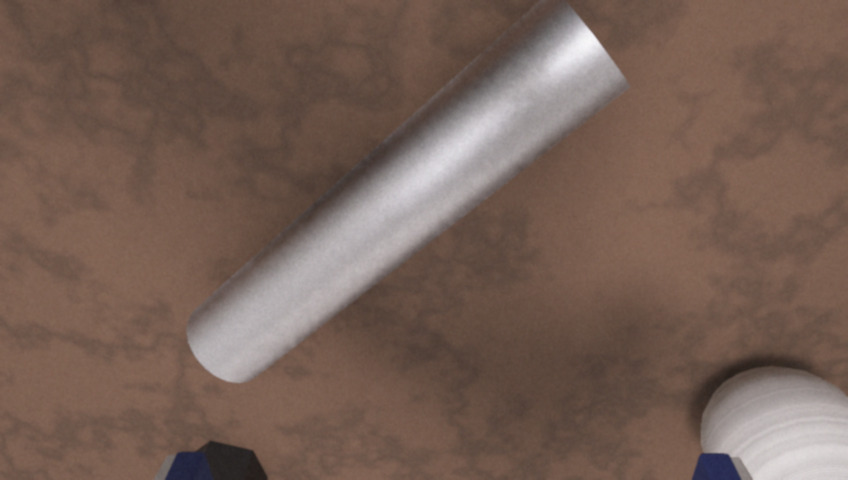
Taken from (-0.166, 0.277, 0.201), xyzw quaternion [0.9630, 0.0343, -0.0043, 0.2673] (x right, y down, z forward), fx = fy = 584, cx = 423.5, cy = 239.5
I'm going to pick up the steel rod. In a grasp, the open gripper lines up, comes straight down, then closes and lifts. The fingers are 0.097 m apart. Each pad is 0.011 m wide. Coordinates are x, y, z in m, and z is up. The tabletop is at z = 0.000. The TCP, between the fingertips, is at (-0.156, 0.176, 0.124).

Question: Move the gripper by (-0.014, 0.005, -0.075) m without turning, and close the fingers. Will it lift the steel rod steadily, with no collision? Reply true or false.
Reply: false
